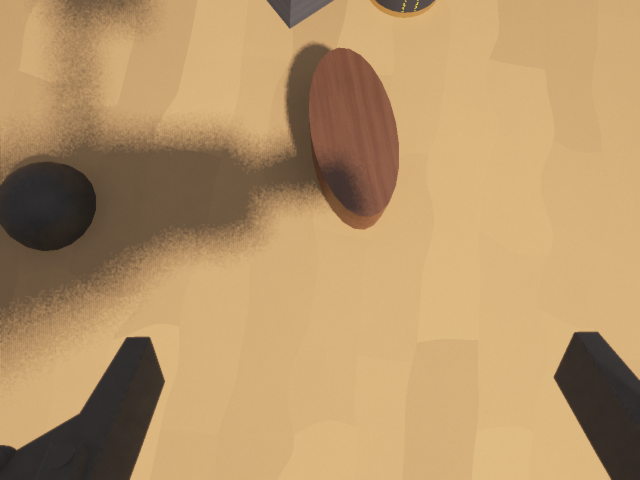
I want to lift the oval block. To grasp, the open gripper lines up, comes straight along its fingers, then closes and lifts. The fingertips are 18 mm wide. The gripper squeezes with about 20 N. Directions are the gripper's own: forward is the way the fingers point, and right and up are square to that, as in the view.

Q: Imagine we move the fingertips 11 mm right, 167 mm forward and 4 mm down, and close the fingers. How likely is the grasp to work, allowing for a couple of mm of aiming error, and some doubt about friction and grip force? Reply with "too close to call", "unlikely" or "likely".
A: likely

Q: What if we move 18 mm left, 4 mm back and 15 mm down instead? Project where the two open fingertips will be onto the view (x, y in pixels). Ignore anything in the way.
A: [99, 411] and [487, 406]

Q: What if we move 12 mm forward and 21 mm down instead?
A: [185, 375] and [523, 372]

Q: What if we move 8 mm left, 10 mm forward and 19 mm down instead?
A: [157, 378] and [503, 374]
